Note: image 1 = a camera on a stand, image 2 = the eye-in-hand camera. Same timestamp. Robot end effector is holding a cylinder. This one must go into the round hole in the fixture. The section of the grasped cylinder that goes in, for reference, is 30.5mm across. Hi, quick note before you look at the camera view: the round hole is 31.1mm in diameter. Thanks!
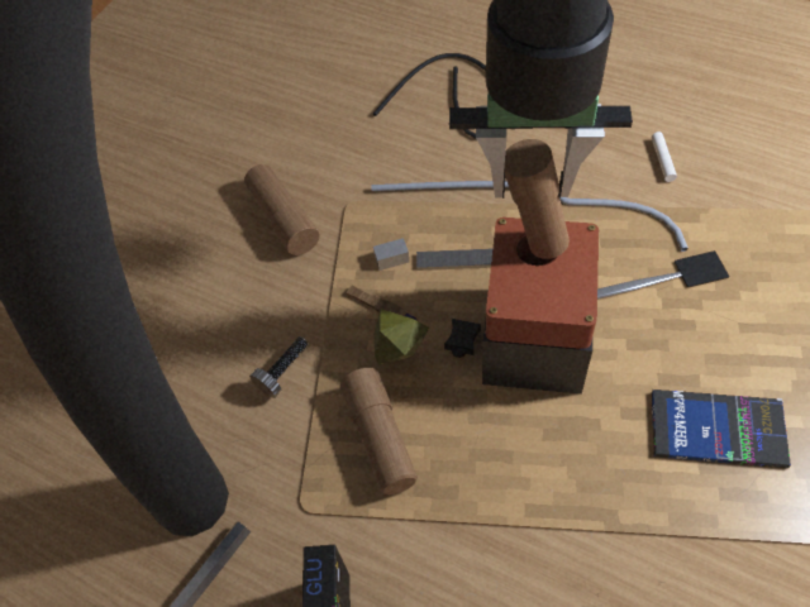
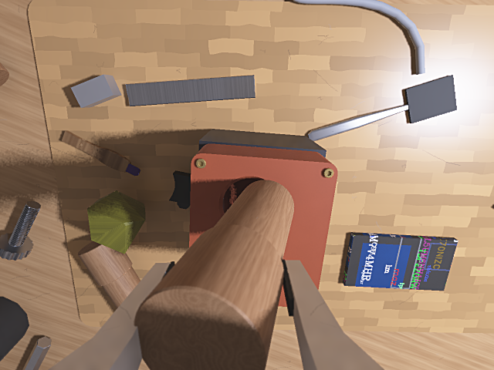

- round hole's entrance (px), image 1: (536, 248)
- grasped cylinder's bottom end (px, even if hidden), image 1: (549, 244)
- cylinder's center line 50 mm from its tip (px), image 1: (538, 203)
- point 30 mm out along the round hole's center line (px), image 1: (539, 224)
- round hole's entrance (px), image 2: (249, 205)
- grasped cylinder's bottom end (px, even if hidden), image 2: (266, 205)
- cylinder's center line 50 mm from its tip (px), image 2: (245, 248)
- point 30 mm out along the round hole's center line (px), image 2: (249, 228)
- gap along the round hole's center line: 3.2 mm
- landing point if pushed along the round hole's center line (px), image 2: (266, 203)
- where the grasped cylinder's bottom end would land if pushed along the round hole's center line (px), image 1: (549, 246)
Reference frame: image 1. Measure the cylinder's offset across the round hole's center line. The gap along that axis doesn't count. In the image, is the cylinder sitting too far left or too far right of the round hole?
Right
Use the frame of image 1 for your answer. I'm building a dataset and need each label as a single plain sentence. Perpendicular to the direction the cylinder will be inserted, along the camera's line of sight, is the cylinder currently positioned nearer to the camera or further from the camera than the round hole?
It is positioned further from the camera.
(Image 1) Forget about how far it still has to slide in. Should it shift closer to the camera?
Yes
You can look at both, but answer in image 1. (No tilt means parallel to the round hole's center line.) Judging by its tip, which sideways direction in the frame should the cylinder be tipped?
Left
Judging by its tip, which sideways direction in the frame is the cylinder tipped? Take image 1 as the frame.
Right
